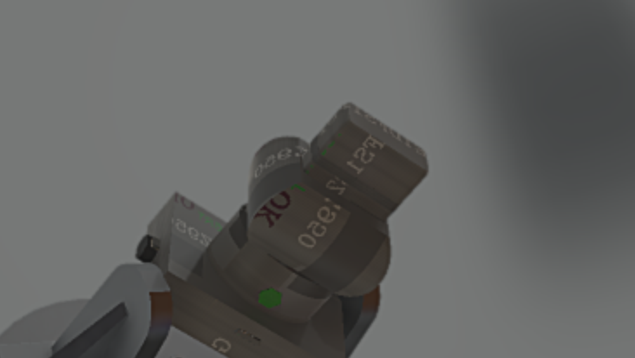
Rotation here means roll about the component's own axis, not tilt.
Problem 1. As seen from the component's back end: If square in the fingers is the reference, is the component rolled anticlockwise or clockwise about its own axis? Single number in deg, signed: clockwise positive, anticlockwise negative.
-32
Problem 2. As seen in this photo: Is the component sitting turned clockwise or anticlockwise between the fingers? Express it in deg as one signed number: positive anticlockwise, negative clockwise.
-32
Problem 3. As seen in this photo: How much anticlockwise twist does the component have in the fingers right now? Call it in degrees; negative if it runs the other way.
-32
